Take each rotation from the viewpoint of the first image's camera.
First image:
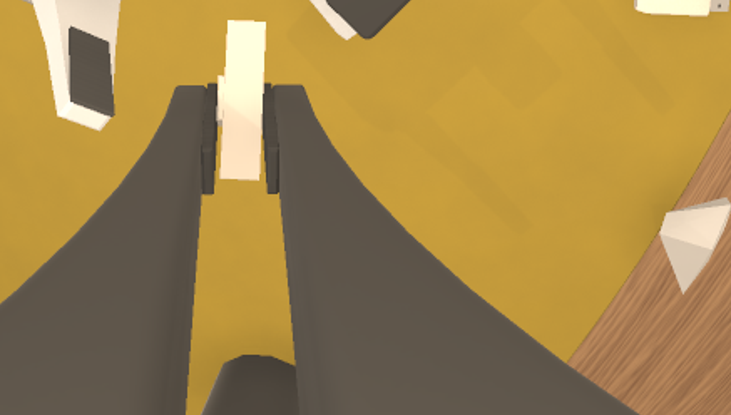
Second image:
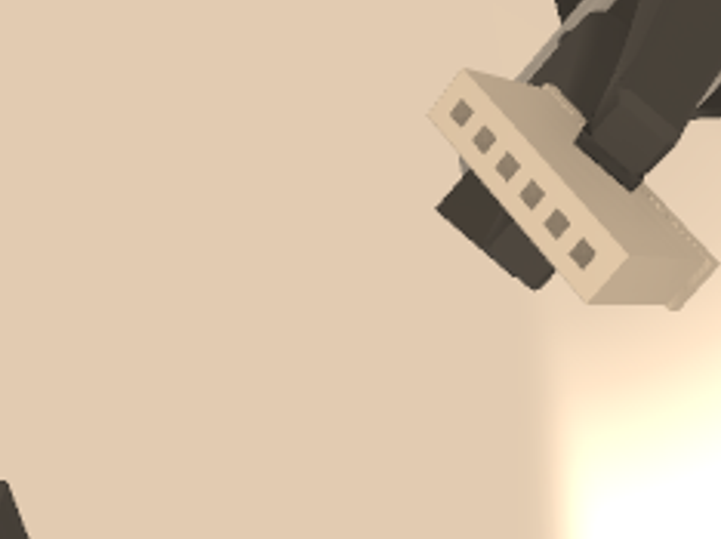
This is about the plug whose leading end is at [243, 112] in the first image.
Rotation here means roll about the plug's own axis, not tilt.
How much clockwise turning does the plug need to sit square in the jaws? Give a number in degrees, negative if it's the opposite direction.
-3
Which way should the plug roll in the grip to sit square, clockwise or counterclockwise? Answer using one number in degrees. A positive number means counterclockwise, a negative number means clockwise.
3
